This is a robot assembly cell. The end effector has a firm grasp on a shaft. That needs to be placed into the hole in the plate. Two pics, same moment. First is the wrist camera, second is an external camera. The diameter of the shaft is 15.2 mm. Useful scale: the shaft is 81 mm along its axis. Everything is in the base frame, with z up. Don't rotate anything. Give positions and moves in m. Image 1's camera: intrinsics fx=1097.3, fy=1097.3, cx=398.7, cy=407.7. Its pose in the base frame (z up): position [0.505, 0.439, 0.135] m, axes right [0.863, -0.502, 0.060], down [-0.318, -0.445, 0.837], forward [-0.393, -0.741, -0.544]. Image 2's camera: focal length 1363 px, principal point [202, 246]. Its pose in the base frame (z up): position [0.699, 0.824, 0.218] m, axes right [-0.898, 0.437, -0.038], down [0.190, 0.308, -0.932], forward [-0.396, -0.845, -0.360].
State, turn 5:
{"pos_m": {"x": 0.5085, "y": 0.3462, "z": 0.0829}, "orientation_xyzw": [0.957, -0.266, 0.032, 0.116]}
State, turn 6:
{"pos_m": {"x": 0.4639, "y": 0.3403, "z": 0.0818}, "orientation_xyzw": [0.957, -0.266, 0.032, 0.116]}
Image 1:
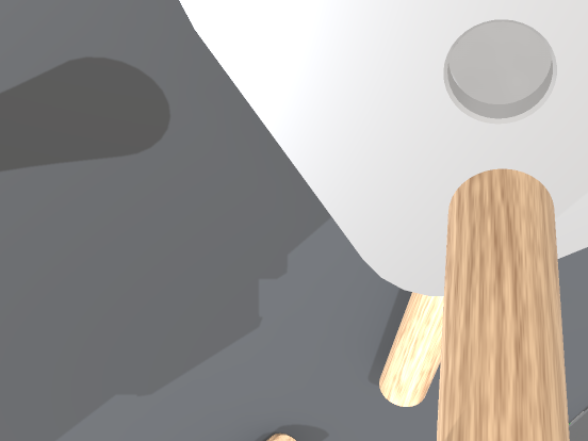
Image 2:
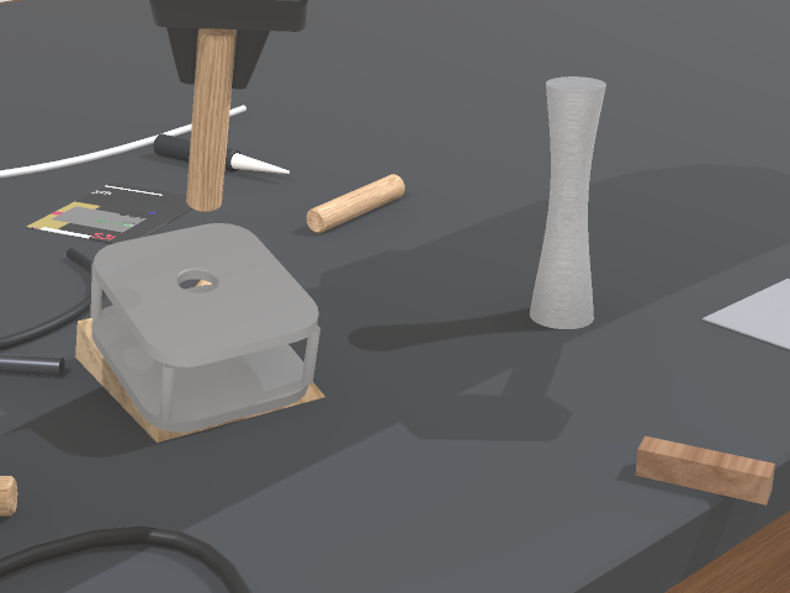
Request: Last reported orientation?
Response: [0.957, -0.266, 0.032, 0.116]
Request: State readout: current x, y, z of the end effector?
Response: {"x": 0.4639, "y": 0.3403, "z": 0.0818}
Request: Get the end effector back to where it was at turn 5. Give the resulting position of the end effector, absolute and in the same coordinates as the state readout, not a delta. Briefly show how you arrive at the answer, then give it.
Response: Now at {"x": 0.4639, "y": 0.3403, "z": 0.0818}
Move by {"x": 0.0446, "y": 0.0059, "z": 0.0011}
x: 0.4639 + 0.0446 = 0.5085
y: 0.3403 + 0.0059 = 0.3462
z: 0.0818 + 0.0011 = 0.0829
=> {"x": 0.5085, "y": 0.3462, "z": 0.0829}
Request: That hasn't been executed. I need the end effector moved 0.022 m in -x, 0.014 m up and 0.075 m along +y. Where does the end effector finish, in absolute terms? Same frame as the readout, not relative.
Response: {"x": 0.4419, "y": 0.4153, "z": 0.0958}
